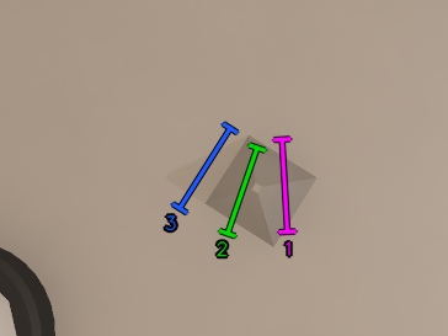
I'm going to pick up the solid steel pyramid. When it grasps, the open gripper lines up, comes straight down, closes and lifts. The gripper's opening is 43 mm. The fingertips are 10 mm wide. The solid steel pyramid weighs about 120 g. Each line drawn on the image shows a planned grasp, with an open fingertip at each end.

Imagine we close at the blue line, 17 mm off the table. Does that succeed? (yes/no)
no
